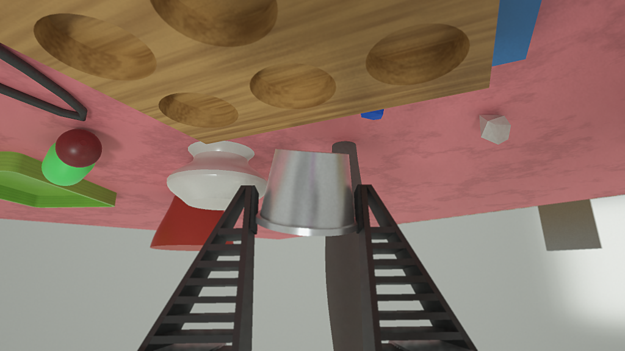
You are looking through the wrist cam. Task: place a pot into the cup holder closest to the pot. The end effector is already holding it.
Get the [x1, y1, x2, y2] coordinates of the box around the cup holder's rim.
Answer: [249, 63, 336, 109]

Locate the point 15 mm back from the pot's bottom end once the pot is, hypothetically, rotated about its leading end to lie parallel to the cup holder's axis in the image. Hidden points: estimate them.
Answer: (312, 195)

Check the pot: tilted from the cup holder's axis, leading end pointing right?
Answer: Yes

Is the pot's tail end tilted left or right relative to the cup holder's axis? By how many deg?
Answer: 4° left

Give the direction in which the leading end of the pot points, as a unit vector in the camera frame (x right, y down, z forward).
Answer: [0.07, -0.99, -0.08]

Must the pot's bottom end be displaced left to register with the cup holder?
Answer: Yes

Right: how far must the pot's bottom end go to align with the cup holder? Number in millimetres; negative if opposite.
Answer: -6

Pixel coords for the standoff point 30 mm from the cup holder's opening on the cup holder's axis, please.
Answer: (292, 170)

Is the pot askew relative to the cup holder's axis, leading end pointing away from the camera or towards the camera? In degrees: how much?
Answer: 21° towards

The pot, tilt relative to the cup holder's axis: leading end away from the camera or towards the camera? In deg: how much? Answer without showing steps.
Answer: 21° towards

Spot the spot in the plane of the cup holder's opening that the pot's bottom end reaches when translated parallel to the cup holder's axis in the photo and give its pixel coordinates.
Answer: (311, 89)

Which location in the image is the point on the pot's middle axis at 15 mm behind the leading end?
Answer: (308, 195)

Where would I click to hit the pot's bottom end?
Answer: (312, 151)

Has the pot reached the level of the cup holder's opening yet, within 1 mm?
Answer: No

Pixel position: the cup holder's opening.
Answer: (293, 88)
